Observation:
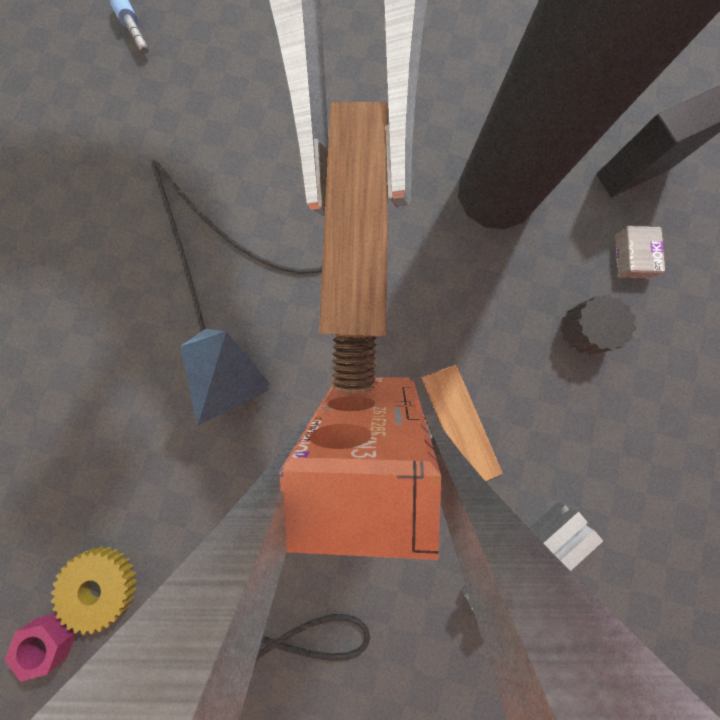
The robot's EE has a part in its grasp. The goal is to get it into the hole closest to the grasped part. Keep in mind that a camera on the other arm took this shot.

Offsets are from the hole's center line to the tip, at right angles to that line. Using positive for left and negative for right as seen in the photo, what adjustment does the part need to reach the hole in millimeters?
+1 mm
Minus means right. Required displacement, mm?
1 mm
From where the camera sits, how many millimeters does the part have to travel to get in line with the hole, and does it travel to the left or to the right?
1 mm, to the left
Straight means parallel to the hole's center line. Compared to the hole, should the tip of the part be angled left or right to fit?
Right.
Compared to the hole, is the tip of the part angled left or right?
Left.
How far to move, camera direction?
3 mm toward the camera.
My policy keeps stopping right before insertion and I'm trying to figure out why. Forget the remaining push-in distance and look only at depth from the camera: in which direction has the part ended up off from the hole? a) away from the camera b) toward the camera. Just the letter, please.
a
